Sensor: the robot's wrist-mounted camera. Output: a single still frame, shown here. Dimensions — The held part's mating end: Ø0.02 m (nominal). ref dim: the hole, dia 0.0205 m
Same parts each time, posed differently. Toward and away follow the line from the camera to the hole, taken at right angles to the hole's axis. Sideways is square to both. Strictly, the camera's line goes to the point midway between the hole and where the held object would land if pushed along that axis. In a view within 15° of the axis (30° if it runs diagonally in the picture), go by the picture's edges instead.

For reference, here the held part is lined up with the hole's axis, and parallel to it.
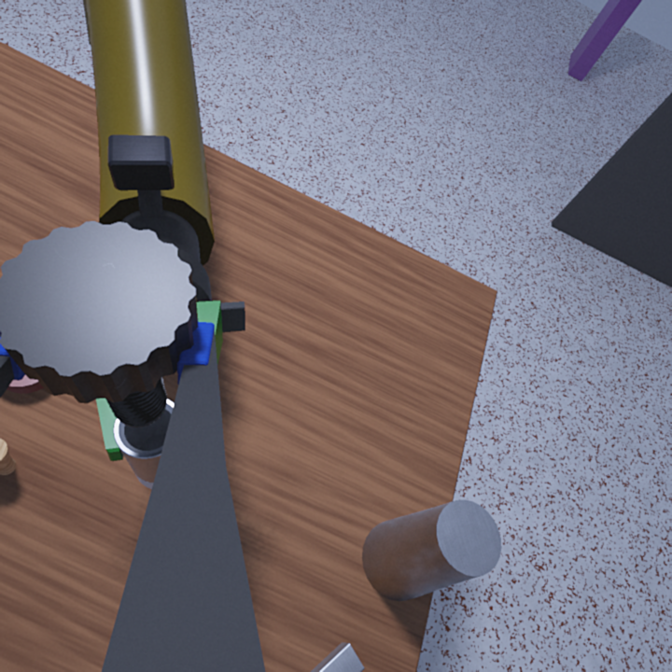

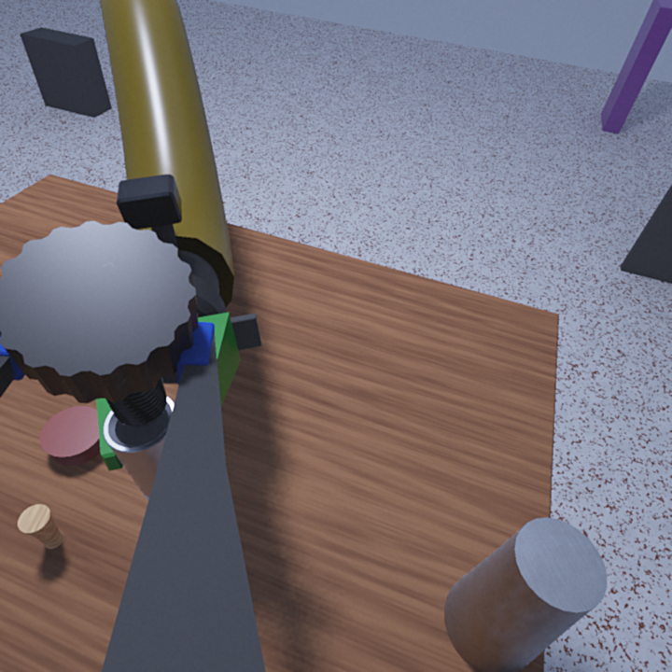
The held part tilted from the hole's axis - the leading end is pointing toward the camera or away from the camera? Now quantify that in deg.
away, 17 deg
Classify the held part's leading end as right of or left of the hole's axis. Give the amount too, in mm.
right, 2.9 mm

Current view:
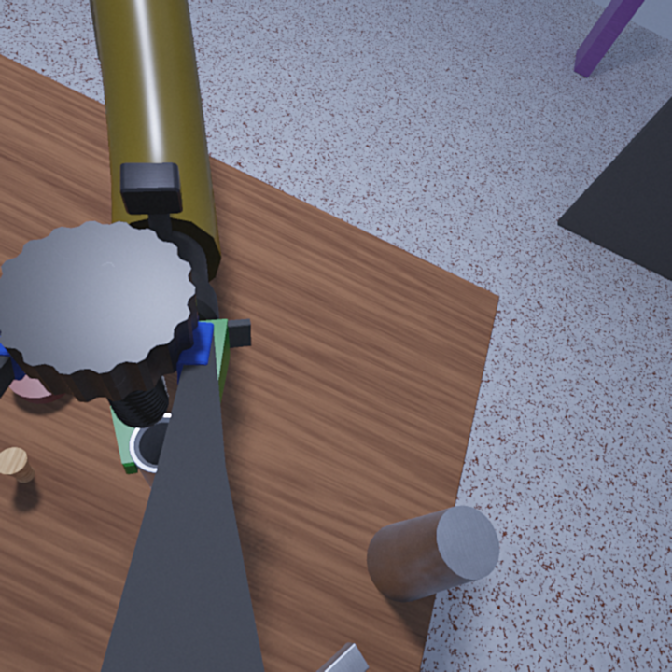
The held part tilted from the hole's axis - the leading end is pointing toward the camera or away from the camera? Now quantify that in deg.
toward, 1 deg
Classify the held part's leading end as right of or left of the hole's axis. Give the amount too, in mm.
left, 1.4 mm

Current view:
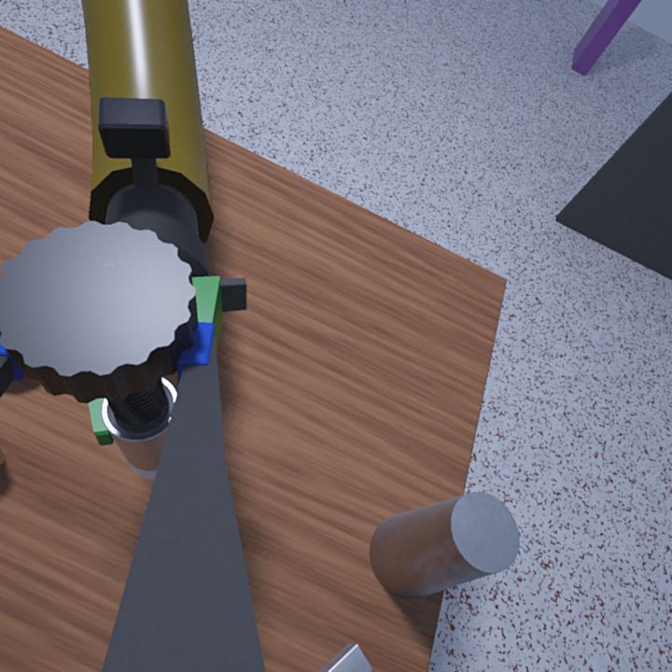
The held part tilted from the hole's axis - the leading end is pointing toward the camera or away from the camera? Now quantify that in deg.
0 deg
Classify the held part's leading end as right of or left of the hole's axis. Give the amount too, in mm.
right, 0.1 mm

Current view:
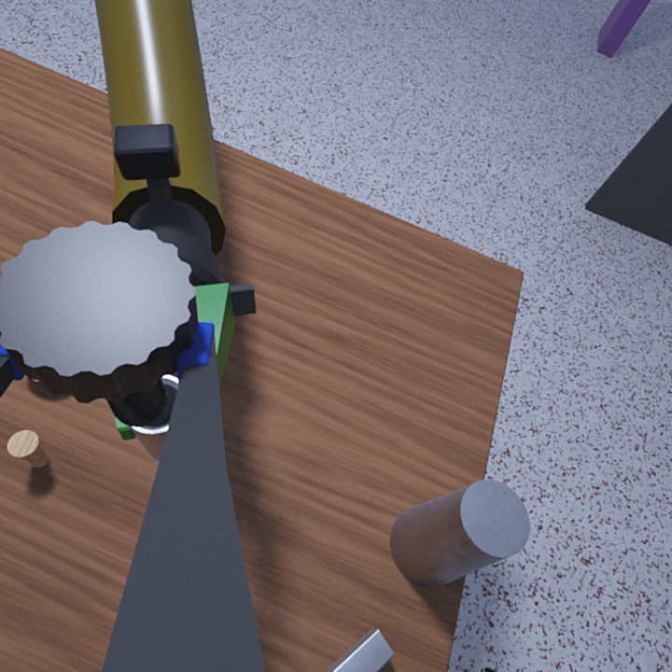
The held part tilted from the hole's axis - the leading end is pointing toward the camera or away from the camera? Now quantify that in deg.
away, 3 deg
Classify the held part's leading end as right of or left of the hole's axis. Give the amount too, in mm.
left, 5.4 mm

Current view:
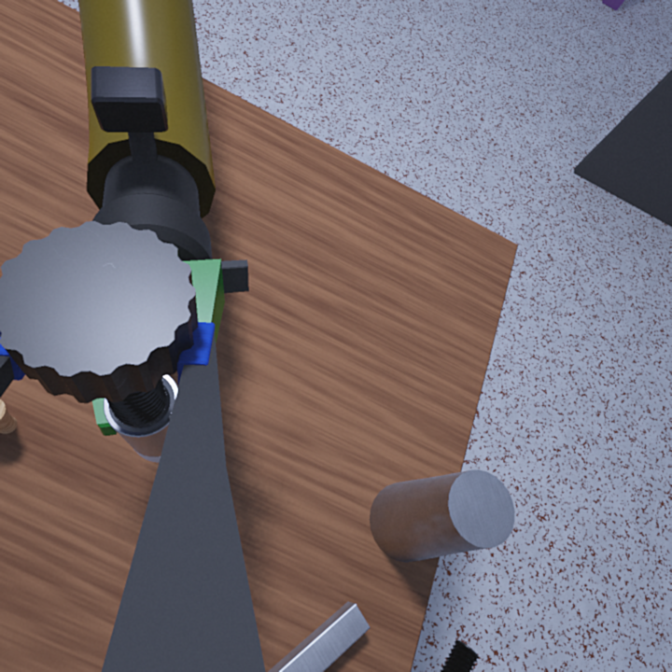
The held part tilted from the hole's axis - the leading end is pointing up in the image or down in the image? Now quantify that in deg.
down, 6 deg

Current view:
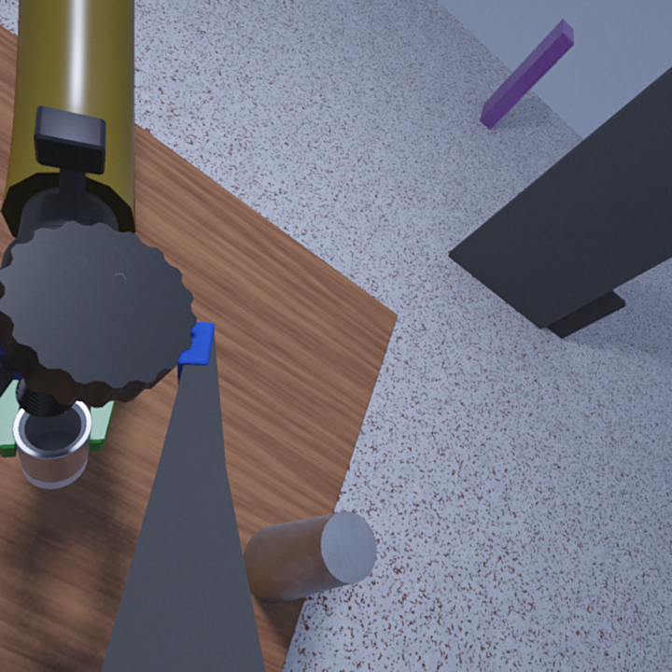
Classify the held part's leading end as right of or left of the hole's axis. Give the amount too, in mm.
left, 1.6 mm

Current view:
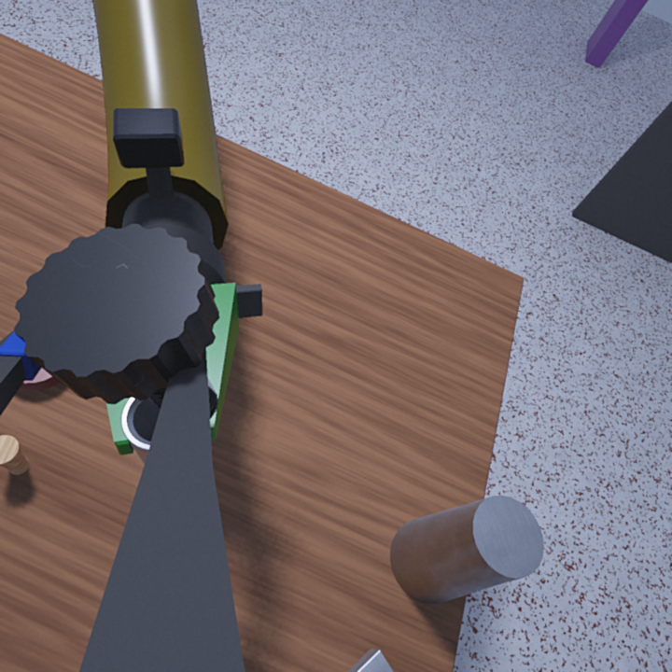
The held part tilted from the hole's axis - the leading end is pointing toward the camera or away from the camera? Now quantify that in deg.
toward, 5 deg
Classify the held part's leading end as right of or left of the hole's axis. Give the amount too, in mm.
right, 12.8 mm
